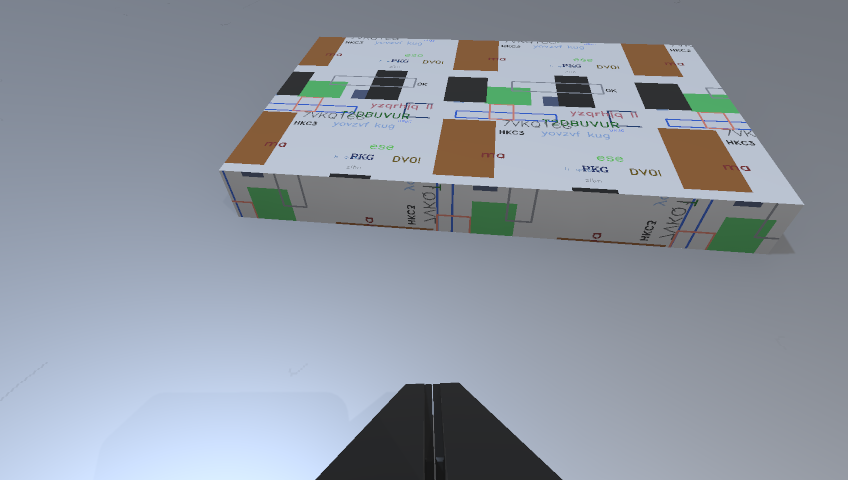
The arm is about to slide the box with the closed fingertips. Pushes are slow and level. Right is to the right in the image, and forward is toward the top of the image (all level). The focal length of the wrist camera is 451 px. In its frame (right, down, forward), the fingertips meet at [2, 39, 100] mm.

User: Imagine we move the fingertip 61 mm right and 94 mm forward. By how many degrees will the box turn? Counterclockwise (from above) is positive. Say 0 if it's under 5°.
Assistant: 19
